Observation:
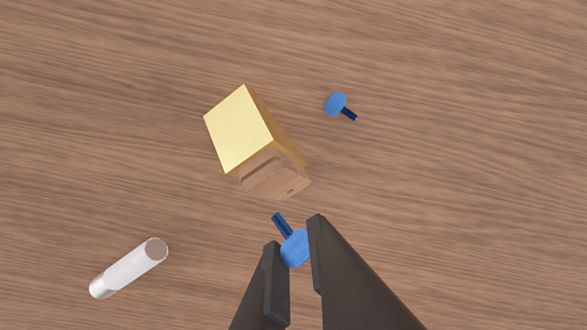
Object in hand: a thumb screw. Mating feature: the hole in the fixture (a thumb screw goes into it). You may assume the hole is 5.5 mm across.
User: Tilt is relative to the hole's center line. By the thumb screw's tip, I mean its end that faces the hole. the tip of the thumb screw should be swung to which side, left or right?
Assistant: right
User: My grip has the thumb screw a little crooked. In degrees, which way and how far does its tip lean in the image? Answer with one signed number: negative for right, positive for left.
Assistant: 11°
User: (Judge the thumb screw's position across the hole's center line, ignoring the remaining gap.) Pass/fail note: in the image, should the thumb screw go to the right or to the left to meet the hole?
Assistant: To the right
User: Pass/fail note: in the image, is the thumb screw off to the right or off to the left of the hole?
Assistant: Off to the left
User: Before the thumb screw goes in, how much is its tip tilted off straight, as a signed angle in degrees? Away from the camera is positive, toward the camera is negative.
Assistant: +11°
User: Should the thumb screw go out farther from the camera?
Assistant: Yes
